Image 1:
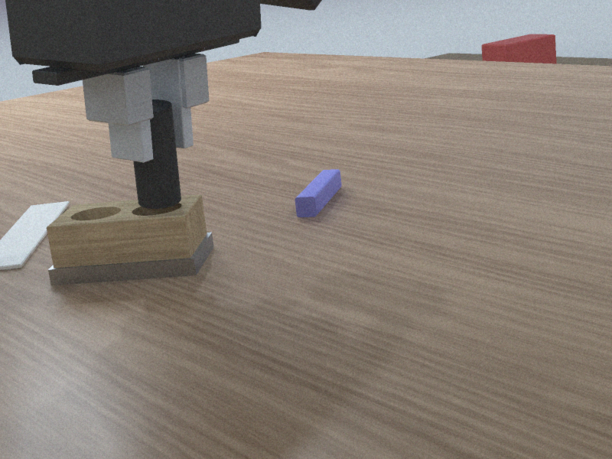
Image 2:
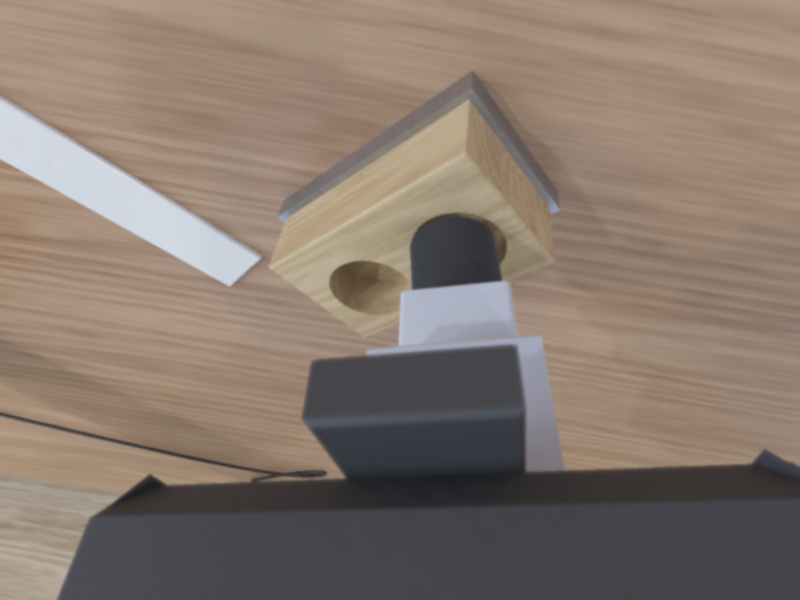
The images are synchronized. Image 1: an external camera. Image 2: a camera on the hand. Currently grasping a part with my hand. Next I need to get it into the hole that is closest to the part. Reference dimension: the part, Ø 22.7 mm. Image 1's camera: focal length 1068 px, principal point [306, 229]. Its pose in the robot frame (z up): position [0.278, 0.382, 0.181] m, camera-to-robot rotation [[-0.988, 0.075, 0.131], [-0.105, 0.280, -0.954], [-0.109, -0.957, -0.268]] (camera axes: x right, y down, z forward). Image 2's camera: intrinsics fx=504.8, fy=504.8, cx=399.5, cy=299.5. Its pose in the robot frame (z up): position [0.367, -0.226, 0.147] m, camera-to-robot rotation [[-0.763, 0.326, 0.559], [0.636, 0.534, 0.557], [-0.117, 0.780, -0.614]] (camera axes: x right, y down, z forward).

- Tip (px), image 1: [159, 200]
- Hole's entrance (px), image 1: [156, 208]
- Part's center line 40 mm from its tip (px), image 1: [151, 128]
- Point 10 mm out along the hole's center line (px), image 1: [154, 190]
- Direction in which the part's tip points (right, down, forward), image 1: [0.05, 0.91, 0.40]
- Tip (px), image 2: [452, 246]
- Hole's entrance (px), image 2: [458, 248]
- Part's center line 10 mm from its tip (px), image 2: [455, 276]
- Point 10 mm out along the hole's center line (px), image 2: [456, 276]
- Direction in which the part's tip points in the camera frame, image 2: [-0.03, -0.82, 0.58]
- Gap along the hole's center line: 3.2 mm
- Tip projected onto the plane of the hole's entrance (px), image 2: [452, 238]
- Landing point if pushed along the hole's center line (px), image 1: [160, 206]
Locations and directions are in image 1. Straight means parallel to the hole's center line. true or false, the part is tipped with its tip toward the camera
false
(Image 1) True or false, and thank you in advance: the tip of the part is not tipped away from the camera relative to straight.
False
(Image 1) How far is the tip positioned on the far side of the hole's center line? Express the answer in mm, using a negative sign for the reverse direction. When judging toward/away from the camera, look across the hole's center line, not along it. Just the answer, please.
3.7
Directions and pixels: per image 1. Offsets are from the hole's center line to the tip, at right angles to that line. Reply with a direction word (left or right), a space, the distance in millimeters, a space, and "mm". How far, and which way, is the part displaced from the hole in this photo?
right 2.1 mm
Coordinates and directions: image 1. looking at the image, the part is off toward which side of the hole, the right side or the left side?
the right side
